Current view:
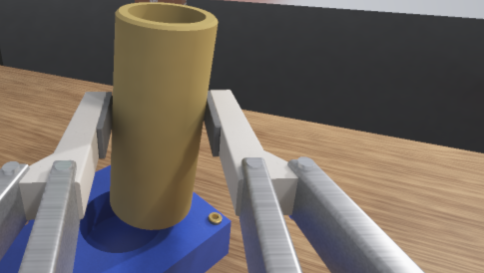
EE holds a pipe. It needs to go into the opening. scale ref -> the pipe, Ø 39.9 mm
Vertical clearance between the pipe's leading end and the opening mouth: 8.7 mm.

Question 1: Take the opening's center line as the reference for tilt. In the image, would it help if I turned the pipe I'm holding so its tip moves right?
Yes
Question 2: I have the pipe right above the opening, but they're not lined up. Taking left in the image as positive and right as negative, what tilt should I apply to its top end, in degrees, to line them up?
5°
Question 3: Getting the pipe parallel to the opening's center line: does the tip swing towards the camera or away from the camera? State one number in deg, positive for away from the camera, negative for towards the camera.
-1
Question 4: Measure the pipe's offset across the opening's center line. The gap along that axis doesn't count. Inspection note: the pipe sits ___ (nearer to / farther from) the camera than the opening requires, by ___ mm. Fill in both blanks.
Farther from, 2.7 mm
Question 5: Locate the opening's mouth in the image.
(121, 217)
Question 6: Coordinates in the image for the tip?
(150, 197)
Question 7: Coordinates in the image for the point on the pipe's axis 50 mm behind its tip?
(158, 107)
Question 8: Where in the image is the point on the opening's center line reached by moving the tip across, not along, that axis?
(120, 203)
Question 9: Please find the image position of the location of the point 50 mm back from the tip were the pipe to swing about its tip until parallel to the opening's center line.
(148, 106)
